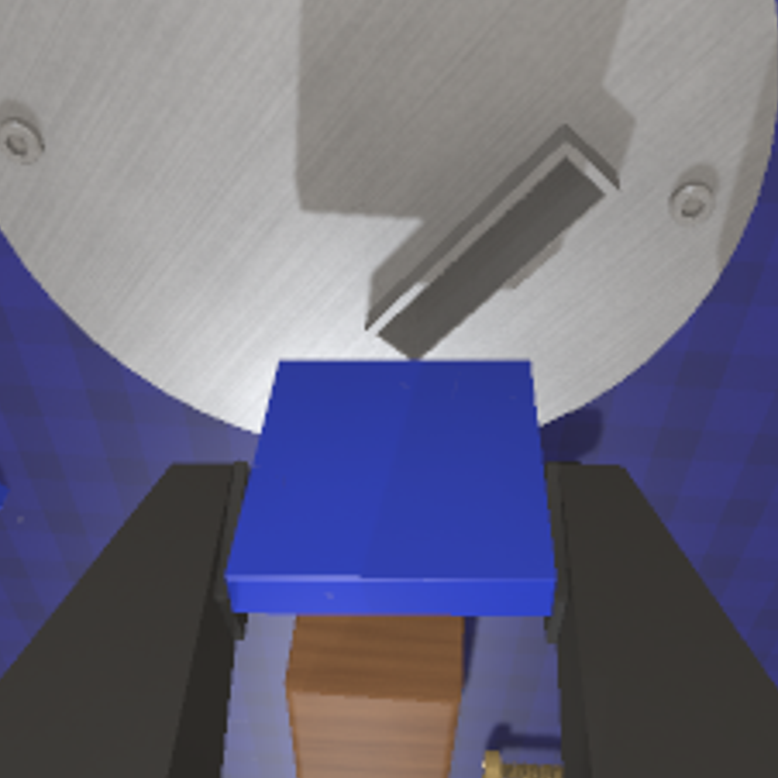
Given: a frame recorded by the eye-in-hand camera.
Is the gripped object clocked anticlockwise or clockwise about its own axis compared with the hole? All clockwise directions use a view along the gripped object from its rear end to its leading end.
Clockwise

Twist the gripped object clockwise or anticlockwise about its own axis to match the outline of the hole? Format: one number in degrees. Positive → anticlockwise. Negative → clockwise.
48

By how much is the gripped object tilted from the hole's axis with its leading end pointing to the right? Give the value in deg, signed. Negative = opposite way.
-2

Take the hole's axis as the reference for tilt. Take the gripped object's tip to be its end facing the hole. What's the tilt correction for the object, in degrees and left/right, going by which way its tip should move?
2° right

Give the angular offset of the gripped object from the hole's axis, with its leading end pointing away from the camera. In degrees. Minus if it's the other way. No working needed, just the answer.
7

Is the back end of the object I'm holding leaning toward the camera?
Yes.

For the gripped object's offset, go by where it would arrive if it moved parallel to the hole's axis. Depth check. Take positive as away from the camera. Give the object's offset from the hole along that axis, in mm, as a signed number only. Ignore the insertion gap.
+11.9

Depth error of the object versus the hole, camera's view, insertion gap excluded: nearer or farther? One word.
farther

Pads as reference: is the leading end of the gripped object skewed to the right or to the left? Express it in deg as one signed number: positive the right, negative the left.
0

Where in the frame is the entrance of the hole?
[482, 270]

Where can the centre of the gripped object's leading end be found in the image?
[404, 376]

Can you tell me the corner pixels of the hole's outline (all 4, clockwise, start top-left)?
[377, 334], [565, 157], [605, 195], [415, 362]

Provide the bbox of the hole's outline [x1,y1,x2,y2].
[377, 157, 605, 362]

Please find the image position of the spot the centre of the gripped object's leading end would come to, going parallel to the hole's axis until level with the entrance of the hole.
[408, 342]

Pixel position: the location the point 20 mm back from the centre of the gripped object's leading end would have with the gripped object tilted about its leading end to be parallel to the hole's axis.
[393, 490]
